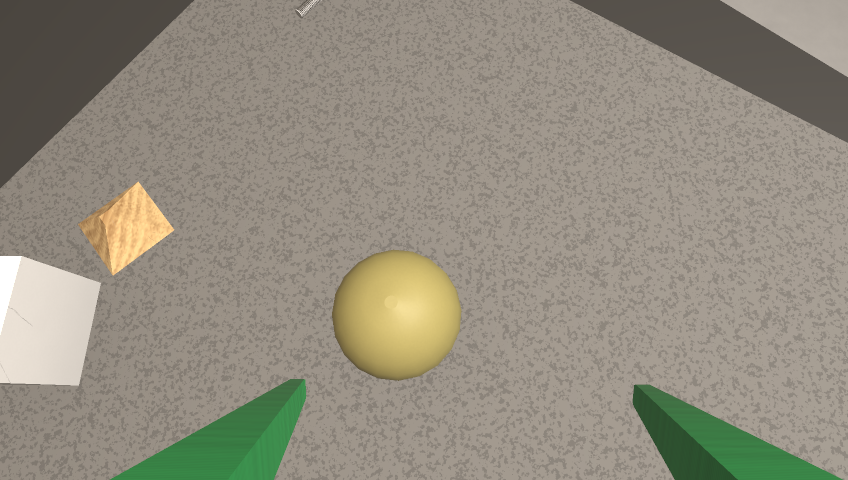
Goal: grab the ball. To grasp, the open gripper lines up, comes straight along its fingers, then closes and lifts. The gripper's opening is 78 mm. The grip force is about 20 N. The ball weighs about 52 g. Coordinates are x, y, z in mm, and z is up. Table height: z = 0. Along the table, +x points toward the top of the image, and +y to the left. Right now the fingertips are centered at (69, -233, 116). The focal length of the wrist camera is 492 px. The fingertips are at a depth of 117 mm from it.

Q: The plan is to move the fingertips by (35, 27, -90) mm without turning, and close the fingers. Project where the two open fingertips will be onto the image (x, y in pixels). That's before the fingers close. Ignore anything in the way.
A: (302, 308) and (481, 310)

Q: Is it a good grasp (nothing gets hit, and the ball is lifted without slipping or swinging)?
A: Yes

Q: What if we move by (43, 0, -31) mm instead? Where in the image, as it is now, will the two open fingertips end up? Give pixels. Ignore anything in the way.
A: (339, 251) and (579, 253)

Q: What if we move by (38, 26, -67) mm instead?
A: (290, 291) and (487, 293)

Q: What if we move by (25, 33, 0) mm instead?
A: (185, 286) and (487, 290)

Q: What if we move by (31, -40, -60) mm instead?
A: (458, 304) and (669, 307)

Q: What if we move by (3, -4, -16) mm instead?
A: (337, 377) and (626, 382)

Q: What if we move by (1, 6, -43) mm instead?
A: (320, 388) and (561, 392)

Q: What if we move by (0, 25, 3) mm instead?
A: (199, 387) and (530, 393)
